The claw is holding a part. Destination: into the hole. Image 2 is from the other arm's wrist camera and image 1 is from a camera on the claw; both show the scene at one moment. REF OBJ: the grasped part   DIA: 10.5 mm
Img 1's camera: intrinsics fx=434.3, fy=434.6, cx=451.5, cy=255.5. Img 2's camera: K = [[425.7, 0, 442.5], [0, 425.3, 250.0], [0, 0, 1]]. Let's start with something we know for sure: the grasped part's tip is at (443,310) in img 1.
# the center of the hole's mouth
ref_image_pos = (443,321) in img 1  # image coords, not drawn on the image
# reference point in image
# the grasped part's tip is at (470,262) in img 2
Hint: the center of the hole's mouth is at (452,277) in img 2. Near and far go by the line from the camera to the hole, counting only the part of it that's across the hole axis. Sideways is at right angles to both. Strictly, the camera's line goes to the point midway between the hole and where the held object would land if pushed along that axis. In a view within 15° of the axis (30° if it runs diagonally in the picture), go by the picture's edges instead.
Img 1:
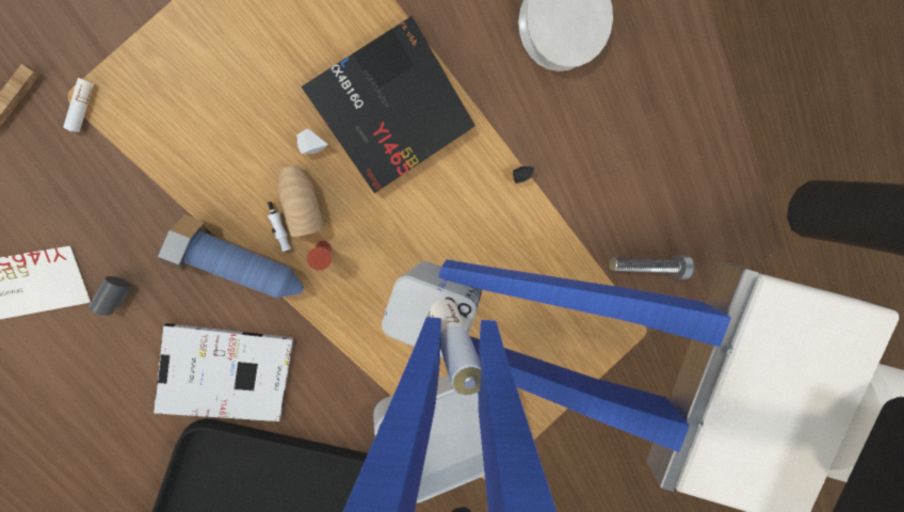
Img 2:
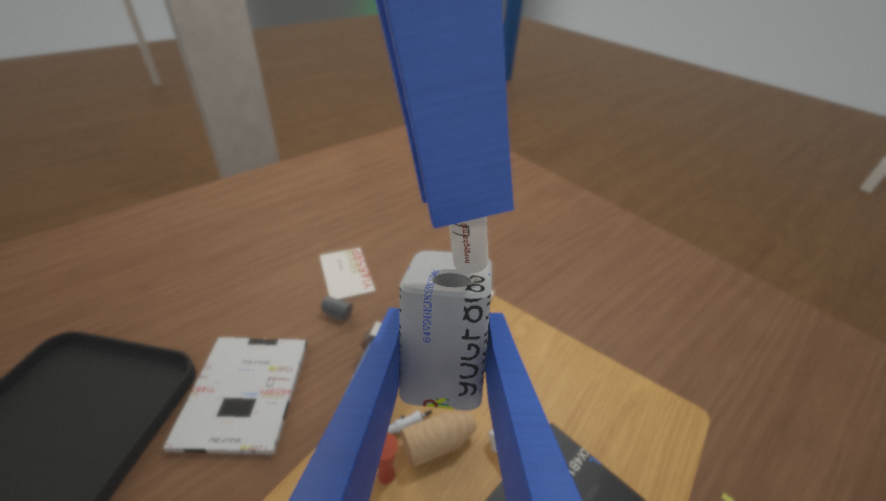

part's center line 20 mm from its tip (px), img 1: (453,338)
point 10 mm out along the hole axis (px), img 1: (439,328)
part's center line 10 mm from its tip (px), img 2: (468,236)
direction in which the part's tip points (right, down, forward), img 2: [0.10, 0.76, 0.65]
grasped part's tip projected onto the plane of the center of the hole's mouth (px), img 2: (469,277)
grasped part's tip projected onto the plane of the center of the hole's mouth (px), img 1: (445,307)
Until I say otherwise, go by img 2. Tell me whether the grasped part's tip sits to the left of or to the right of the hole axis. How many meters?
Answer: right, 0.0054 m
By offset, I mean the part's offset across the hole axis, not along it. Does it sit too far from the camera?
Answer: Yes.
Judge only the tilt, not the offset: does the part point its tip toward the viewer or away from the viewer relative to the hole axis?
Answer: away
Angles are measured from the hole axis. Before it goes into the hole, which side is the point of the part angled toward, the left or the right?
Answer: It's angled toward the right.
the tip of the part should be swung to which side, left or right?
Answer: left
